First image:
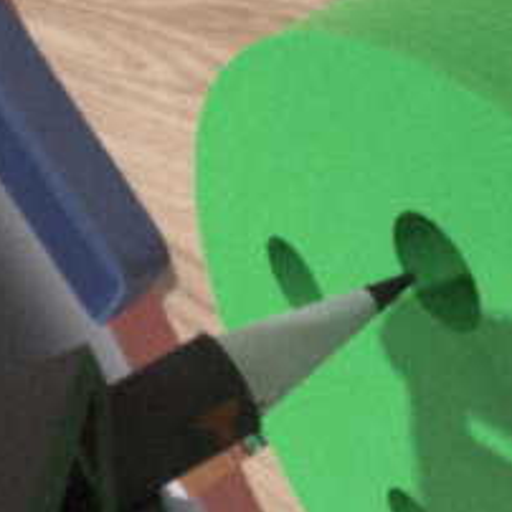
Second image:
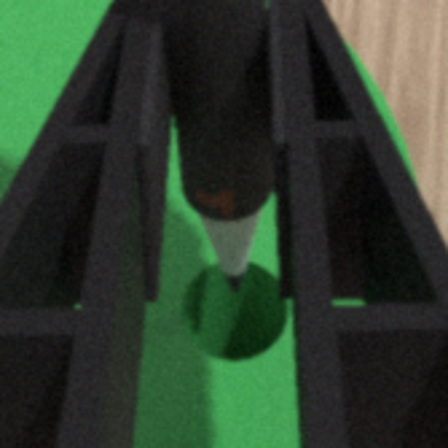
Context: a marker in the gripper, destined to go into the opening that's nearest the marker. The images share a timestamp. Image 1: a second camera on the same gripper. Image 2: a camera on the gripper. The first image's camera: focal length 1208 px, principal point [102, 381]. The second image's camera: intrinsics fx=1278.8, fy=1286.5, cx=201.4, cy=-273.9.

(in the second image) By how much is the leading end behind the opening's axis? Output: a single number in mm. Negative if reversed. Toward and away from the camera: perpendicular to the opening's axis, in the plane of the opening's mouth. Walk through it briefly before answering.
The second image: leading end at [235, 288], opening at [234, 308]
The first image: leading end at [413, 276], opening at [435, 272]
Let g be the gap along the axis, d the offset away from the second image's camera, and s the offset to the right in the second image
s ≈ 0.2 mm
In the second image it looks 2.2 mm out along the axis: 0.52 g + 0.86 d = 2.2
In the first image it looks 2.0 mm out along the axis: 0.91 g + 0.4 d - 0.15 s = 2.0
Solving: g = 1.5 mm, d = 1.6 mm
=> 1.6
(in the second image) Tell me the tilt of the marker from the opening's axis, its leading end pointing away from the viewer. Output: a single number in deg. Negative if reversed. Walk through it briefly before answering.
Leading end at [235, 288]
50 mm back along its center line: [214, 7]
If it were straight, that would be at [221, 11]
The difference has a component of 5.0 px away from the viewer
At about 7.19 px/mm, that's 5.0 / 7.19 = 0.7 mm
Its rear end leans asin(0.7 / 50) = 1° that way, so its leading end points toward the viewer
=> -1
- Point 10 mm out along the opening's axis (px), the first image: [350, 321]
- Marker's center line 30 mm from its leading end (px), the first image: [154, 425]
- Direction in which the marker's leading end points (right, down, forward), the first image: [0.86, -0.49, 0.14]
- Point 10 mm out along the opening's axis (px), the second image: [232, 261]
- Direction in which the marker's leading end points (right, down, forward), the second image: [0.06, 0.83, 0.55]
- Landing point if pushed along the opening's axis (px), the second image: [235, 295]
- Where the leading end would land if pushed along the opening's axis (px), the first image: [425, 269]
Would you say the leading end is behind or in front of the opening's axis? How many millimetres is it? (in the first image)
Behind, 1.6 mm
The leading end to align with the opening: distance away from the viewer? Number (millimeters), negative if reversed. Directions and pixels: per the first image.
-1.6
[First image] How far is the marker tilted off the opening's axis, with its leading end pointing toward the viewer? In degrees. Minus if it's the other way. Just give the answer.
1
